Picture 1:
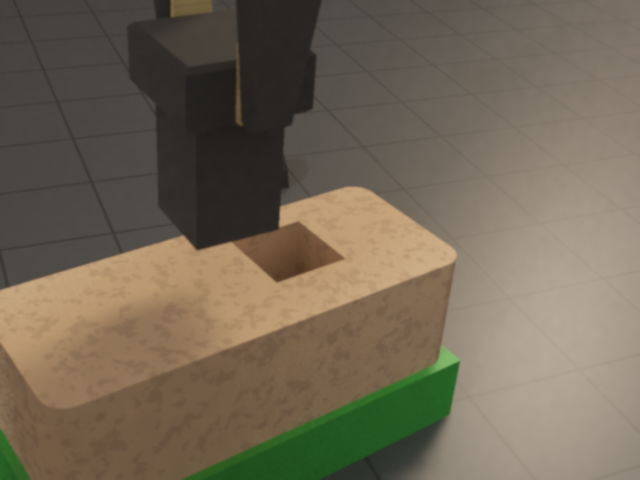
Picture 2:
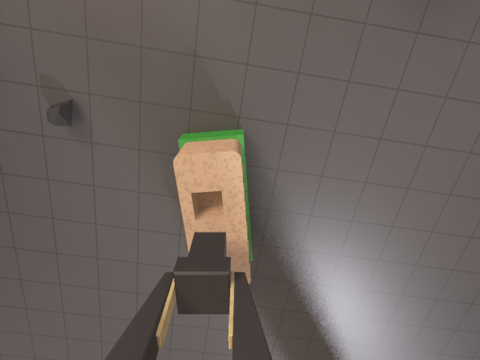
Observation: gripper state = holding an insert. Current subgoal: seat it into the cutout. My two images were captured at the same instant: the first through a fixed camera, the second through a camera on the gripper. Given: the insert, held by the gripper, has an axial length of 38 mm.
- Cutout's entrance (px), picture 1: [288, 250]
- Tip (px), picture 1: [218, 220]
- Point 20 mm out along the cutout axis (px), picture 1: [293, 169]
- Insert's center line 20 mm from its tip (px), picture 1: [219, 128]
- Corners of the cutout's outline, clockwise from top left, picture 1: [231, 242], [298, 221], [346, 258], [276, 283]
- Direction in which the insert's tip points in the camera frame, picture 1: [-0.07, 0.84, 0.53]
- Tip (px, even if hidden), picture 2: [211, 244]
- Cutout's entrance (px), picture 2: [208, 205]
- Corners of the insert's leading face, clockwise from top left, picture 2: [195, 232], [225, 232], [225, 256], [197, 256]
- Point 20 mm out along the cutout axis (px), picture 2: [204, 222]
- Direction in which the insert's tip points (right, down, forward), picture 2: [0.00, -0.38, 0.93]
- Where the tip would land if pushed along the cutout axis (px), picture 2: [213, 231]
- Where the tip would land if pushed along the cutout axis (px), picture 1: [217, 276]
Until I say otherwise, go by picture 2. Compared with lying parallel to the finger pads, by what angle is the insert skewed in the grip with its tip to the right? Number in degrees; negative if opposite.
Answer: 0
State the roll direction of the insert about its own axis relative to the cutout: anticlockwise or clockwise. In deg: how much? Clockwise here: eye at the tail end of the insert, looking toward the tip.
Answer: 4° clockwise
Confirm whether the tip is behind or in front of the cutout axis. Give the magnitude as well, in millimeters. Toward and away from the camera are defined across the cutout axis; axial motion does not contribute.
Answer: 17.4 mm behind
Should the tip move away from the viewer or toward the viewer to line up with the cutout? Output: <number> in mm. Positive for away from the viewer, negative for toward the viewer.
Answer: -17.4
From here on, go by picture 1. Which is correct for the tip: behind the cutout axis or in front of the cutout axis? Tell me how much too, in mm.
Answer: 11.1 mm in front
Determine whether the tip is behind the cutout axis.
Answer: No
